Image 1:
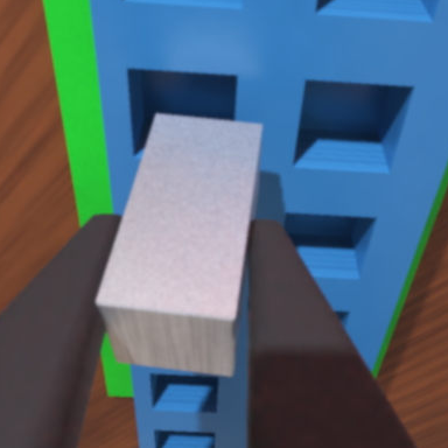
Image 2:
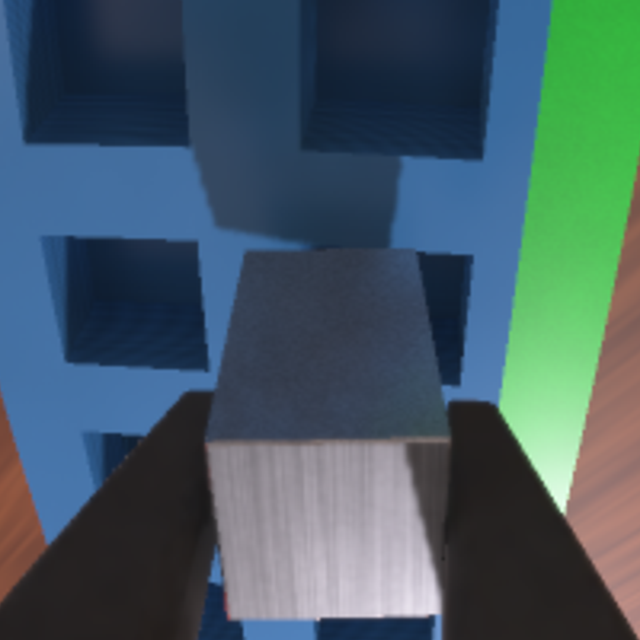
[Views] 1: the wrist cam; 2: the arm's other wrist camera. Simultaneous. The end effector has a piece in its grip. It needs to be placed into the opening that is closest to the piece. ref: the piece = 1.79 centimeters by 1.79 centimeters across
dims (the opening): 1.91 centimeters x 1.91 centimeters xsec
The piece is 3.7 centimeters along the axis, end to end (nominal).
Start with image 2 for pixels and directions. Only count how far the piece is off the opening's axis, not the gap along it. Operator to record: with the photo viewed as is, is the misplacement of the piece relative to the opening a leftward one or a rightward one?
Leftward
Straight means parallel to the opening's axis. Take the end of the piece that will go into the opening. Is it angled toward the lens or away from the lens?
Away from the lens
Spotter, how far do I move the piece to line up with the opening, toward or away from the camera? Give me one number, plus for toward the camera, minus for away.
-3.0 mm
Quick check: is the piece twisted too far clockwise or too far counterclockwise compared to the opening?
counterclockwise
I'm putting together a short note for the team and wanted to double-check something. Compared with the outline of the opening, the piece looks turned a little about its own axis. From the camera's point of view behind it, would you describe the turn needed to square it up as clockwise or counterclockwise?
Clockwise
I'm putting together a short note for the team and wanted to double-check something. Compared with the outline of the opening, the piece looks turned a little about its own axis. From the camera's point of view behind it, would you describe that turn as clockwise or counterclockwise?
Counterclockwise
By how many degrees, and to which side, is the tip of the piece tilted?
4° to the left
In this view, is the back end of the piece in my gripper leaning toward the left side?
No
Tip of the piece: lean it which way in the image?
Right
